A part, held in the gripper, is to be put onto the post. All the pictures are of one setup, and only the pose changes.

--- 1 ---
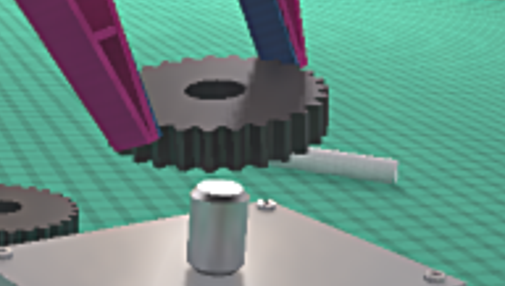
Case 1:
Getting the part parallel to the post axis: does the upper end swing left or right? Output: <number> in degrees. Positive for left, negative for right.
-5

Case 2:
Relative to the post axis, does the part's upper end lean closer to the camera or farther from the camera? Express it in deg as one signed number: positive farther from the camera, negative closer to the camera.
-8

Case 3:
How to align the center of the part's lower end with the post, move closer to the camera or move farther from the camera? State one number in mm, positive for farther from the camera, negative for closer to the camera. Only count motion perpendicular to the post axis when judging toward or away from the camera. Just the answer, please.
-1

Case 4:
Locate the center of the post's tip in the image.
(220, 187)

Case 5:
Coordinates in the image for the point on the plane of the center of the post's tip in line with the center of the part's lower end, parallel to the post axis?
(212, 185)

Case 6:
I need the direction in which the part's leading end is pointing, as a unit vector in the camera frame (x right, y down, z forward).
[0.02, 0.91, 0.42]

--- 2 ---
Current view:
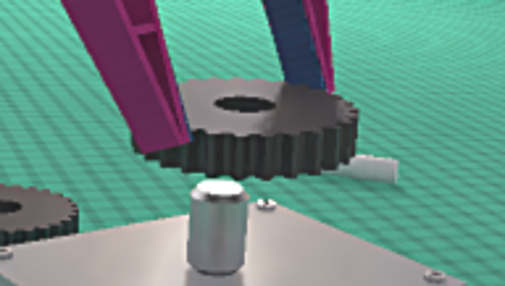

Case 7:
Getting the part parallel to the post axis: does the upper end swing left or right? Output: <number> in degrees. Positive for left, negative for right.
-2

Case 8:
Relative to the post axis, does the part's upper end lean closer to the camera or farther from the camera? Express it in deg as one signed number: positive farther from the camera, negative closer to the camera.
-2

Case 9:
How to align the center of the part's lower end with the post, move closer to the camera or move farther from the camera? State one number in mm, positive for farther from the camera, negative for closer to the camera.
3

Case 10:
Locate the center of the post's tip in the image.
(220, 187)

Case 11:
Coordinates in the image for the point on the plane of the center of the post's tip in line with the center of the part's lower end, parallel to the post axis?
(239, 192)

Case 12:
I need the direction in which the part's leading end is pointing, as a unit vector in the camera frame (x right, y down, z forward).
[-0.04, 0.94, 0.33]

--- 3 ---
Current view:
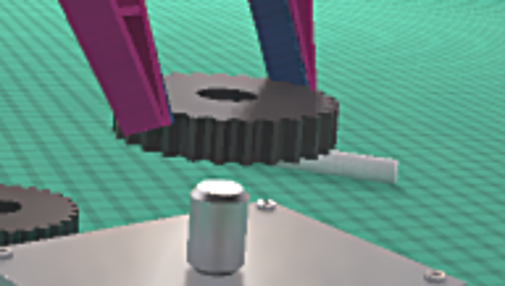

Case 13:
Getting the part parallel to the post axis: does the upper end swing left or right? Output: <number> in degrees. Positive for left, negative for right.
0

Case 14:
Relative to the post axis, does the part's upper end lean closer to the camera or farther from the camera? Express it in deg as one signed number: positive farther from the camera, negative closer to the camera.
0

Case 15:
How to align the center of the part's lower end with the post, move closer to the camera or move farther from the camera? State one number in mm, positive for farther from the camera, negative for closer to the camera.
0

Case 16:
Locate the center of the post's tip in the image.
(220, 187)

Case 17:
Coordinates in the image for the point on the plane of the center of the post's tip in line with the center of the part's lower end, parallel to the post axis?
(220, 187)

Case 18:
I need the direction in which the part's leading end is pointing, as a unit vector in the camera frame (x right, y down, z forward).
[-0.07, 0.96, 0.29]

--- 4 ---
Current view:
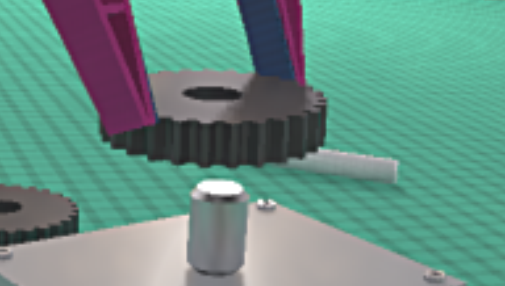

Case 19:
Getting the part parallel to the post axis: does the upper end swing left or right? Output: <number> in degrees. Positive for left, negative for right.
-2

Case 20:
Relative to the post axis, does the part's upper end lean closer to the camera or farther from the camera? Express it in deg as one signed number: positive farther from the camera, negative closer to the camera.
-2

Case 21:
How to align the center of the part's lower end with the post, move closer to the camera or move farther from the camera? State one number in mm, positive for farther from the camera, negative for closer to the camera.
3

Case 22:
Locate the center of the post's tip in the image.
(220, 187)

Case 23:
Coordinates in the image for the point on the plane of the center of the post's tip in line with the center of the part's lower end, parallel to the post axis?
(208, 190)

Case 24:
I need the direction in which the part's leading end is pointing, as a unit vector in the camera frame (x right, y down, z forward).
[-0.04, 0.95, 0.32]

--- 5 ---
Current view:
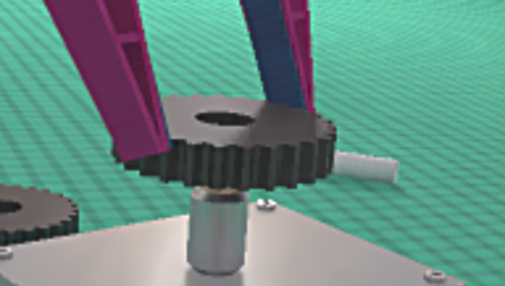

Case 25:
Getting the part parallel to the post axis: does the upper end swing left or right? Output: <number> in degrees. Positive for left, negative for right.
0

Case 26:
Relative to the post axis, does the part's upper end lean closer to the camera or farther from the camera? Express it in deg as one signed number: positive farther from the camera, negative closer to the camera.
0

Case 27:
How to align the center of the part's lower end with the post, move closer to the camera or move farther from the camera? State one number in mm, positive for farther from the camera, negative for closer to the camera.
0

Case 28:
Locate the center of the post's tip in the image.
(220, 187)

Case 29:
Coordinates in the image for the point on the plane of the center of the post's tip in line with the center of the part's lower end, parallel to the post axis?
(220, 187)

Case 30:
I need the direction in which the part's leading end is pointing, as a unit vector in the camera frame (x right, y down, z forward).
[-0.07, 0.96, 0.29]

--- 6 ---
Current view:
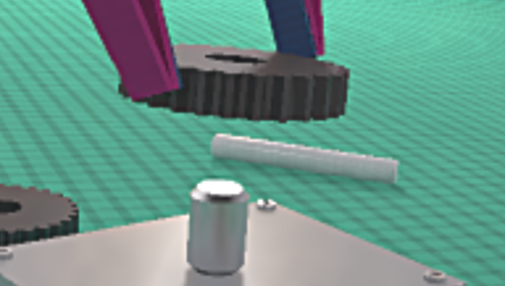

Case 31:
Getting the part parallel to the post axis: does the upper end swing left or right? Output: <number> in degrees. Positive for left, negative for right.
1

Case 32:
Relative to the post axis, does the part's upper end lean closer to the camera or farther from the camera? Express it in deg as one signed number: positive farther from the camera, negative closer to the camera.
3

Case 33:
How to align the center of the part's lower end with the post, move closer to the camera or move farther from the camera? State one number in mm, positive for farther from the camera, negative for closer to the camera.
2

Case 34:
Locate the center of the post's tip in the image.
(220, 187)

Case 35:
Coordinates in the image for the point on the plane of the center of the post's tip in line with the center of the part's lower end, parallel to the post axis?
(225, 190)

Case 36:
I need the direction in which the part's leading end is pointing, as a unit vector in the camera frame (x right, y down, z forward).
[-0.09, 0.97, 0.23]
